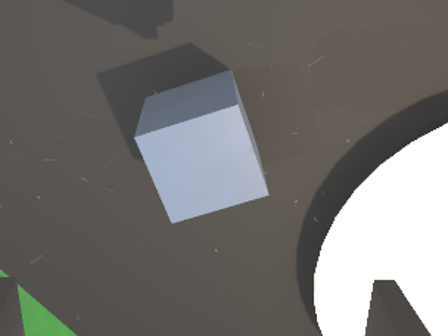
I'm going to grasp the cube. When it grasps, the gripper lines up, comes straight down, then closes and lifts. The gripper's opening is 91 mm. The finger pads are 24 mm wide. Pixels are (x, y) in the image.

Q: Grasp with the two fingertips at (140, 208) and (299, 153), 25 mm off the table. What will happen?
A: It's held firmly, and lifts cleanly.
